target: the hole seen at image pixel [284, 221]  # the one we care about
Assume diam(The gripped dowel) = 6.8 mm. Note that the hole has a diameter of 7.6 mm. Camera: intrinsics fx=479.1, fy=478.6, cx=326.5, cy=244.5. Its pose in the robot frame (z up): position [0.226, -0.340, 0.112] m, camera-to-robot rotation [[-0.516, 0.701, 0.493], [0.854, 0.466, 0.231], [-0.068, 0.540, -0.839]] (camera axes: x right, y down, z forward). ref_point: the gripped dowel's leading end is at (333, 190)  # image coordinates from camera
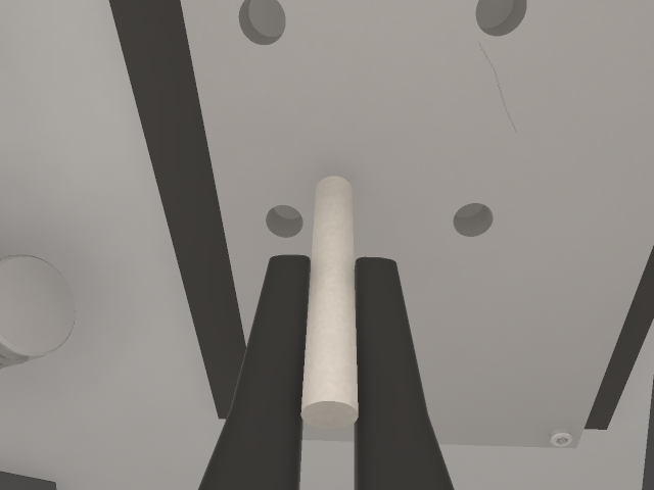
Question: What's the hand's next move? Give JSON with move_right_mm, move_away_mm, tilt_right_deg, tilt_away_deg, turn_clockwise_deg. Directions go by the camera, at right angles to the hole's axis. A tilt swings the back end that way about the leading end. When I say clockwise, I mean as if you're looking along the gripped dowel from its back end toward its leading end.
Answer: {"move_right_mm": -8.1, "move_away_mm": 10.8, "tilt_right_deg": -5, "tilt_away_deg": -10, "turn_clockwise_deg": 0}

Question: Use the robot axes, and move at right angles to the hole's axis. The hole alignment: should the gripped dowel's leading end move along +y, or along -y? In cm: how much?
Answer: 0.4 cm -y

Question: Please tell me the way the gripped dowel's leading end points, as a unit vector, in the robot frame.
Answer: [-0.13, -0.13, -0.98]

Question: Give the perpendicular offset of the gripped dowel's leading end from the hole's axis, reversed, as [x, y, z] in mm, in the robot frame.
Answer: [12.9, -4.1, 0.0]

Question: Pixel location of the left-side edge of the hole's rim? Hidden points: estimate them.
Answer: (265, 217)

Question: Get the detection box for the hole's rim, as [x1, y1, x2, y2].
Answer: [265, 205, 303, 237]

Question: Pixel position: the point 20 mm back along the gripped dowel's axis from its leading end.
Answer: (332, 268)

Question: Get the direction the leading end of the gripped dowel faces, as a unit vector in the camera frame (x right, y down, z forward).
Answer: [0.02, -0.68, 0.73]

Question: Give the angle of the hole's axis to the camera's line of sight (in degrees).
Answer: 31

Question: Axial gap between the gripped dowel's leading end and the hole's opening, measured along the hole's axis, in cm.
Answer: 0.3 cm
